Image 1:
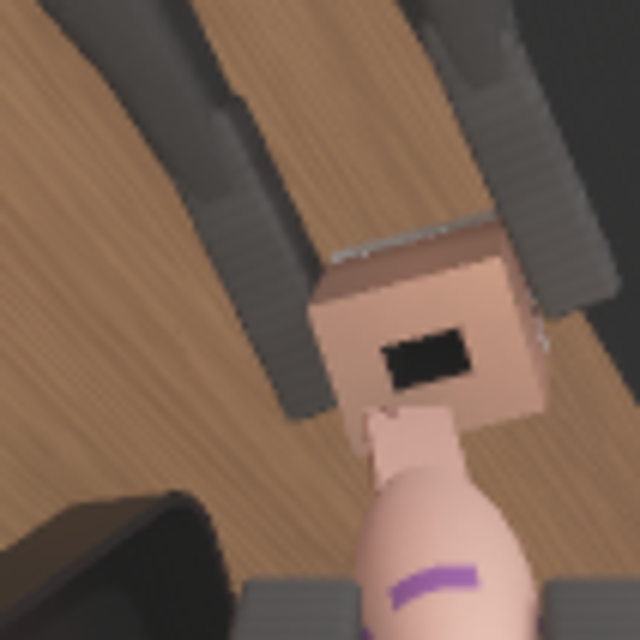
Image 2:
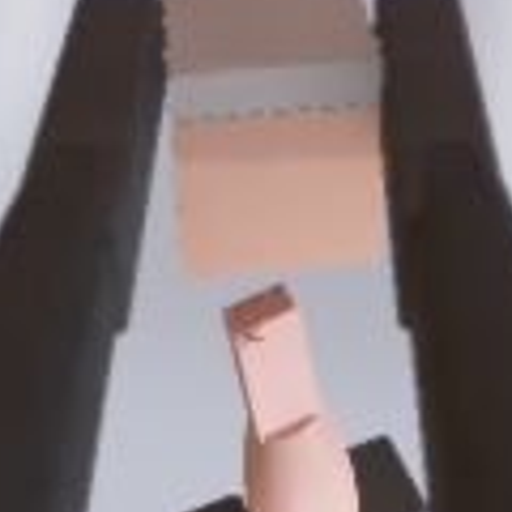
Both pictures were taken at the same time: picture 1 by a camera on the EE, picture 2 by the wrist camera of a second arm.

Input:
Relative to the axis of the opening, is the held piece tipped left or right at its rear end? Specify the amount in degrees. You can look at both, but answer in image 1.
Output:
9° right

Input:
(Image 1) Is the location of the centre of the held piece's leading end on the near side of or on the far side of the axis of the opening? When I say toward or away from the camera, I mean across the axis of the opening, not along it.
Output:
far side

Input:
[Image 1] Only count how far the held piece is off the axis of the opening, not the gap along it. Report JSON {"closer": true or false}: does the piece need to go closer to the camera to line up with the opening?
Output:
{"closer": true}

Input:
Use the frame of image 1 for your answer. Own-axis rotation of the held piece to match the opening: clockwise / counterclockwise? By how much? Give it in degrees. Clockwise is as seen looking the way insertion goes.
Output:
16° counterclockwise

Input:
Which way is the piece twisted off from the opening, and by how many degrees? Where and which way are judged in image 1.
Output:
Clockwise, 16°
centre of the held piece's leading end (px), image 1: (407, 427)
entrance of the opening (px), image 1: (427, 359)
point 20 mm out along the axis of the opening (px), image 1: (411, 423)
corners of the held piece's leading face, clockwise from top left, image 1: (365, 407), (448, 404), (448, 446), (366, 450)
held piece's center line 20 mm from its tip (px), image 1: (426, 514)
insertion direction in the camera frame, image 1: [0.03, -0.30, 0.95]
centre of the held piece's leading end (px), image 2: (259, 308)
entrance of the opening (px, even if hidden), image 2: (271, 213)
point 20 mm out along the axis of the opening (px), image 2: (275, 354)
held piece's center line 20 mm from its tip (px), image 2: (285, 420)
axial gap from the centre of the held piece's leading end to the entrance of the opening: 14.8 mm
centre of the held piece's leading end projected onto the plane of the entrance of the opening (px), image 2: (256, 203)
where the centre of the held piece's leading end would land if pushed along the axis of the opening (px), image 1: (418, 380)
